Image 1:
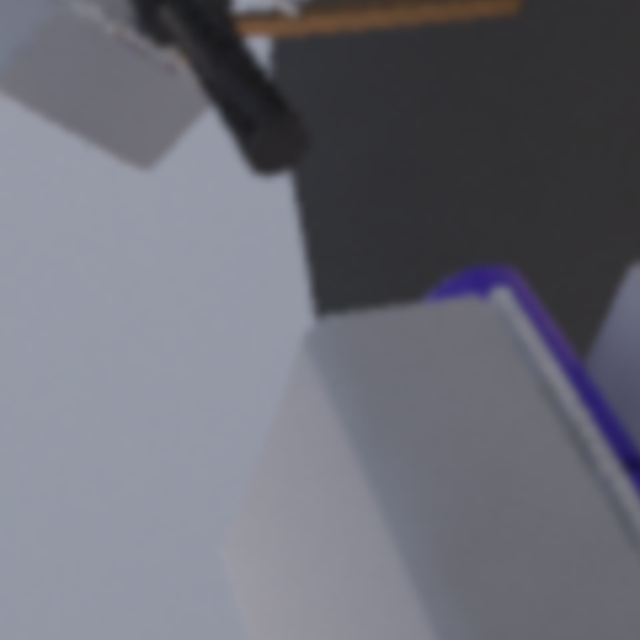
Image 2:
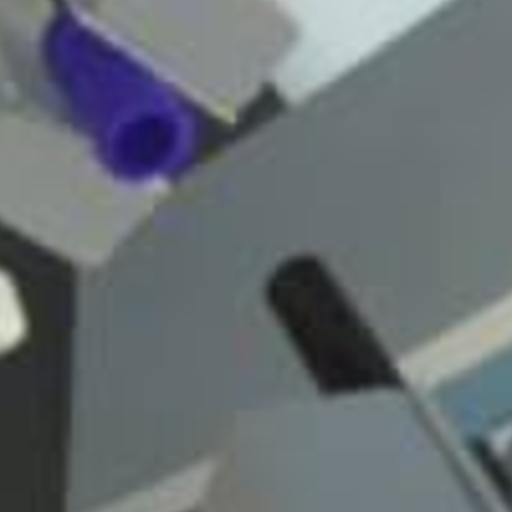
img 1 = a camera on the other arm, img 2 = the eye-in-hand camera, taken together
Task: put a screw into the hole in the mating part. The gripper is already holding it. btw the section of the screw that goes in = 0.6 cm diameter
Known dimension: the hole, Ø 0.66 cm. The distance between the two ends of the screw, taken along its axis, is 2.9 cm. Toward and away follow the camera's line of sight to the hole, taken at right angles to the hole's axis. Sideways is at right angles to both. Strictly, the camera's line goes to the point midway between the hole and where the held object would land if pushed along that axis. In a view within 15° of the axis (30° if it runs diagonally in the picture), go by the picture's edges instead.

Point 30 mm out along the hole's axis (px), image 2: [264, 341]
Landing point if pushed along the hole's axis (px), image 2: [192, 130]
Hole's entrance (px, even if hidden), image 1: [460, 316]

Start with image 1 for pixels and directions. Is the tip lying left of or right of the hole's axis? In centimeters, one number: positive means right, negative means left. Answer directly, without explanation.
-0.49

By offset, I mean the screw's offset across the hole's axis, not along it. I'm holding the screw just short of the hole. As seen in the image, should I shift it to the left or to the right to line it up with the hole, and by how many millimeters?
To the right, 4.9 mm

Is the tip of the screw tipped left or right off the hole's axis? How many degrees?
0°
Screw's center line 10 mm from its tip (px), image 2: [345, 359]
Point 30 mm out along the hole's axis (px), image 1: [301, 79]
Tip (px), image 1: [278, 151]
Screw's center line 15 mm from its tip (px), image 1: [218, 55]
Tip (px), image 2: [294, 281]
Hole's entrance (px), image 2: [145, 143]
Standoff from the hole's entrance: 2.46 cm
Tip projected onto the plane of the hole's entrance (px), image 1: [402, 358]
